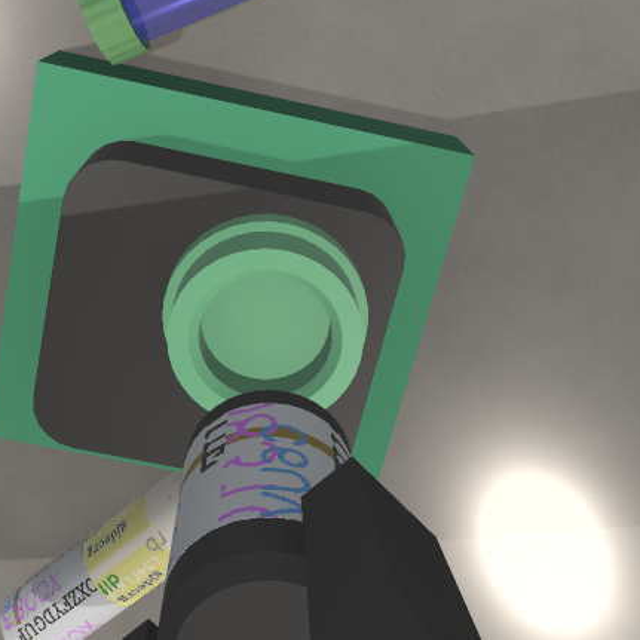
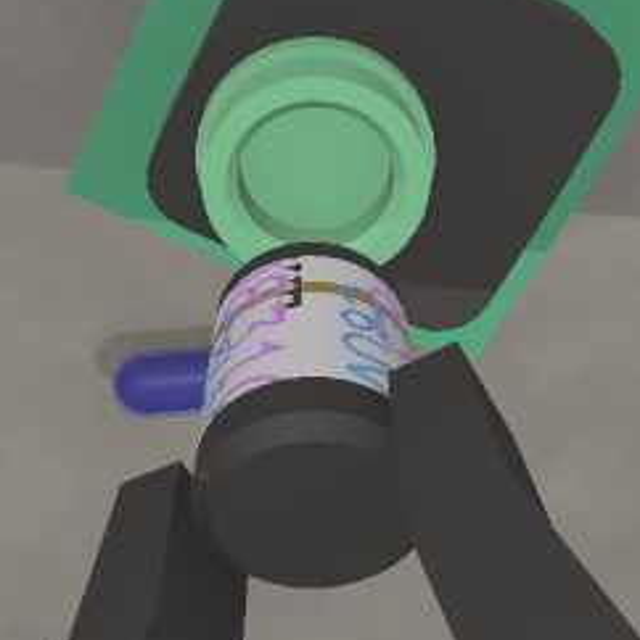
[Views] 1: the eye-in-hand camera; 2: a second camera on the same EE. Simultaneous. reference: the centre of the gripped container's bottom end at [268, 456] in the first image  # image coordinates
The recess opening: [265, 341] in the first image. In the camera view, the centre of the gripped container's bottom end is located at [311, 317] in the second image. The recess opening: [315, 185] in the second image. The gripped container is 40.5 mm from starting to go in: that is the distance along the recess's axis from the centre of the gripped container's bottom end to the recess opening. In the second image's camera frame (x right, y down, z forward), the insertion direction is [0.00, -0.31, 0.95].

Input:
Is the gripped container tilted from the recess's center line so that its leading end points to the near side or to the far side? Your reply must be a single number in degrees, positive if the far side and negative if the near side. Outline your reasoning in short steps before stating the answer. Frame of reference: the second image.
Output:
If it were straight, the gripped container would be seen about 32° from end-on
It's seen about 31° from end-on
Its tail end leans 32 - 31 = 1° to the near side, so its leading end points to the far side
=> 1

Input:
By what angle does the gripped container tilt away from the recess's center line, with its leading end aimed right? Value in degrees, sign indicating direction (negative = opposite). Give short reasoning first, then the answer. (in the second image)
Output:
Leading end at [311, 317]
30 mm back along its center line: [312, 465]
If it were straight, that would be at [311, 466]
The difference has a component of 1.2 px right
At about 9.74 px/mm, that's 1.2 / 9.74 = 0.1 mm
Its tail end leans asin(0.1 / 30) = 0° that way
=> 0
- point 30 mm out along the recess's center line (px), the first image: [264, 422]
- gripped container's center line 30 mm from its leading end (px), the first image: [268, 601]
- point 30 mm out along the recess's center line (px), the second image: [316, 274]
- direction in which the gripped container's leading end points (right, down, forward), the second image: [-0.01, -0.30, 0.95]
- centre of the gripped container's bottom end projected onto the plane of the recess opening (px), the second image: [311, 186]
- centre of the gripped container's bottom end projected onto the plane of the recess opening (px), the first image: [268, 339]

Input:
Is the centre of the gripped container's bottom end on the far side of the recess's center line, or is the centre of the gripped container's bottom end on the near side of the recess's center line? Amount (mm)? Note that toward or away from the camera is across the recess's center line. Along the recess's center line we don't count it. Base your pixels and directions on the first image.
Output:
near side, 0.5 mm
